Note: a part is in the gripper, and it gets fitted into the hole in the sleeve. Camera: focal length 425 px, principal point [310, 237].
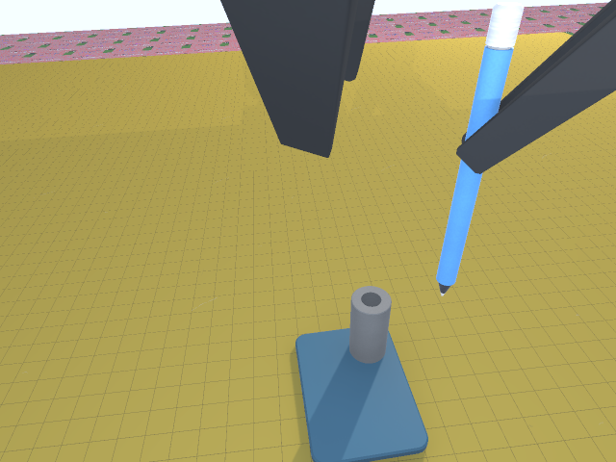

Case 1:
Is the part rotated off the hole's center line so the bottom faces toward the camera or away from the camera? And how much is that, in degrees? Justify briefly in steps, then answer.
Bottom at [442, 295]
50 mm back along its center line: [460, 215]
If it were straight, that would be at [459, 215]
The difference has a component of 0.3 px away from the camera
At about 1.22 px/mm, that's 0.3 / 1.22 = 0.2 mm
Its top leans asin(0.2 / 50) = 0° that way
Answer: 0°
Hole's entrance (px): [371, 299]
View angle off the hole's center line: 45°
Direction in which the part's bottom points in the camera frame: [0.02, 0.80, 0.60]
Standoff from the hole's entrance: 6.0 mm
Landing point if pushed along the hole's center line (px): [440, 303]
